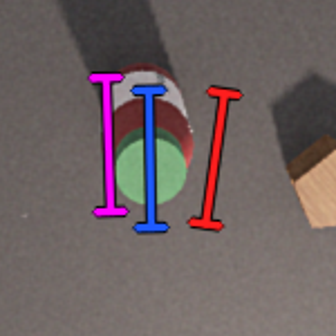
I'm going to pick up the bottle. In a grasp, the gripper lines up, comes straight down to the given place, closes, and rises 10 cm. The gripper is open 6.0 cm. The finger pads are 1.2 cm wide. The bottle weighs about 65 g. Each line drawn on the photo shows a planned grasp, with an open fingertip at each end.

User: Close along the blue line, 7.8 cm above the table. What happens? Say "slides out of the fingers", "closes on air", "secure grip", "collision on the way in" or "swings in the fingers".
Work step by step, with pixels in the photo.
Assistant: Open fingertips: (148, 90) and (151, 227)
Way in: clear.
The fingers overlap it by 1.2 cm from their tips.
Width at the pads: 2.7 cm
Once gripped, the pads press on it head-on.
Weight: about 65 g
Center of mass: (145, 128), 0.1 cm horizontally from the middle of where it's gripped
The pads can hold that.
Answer: secure grip
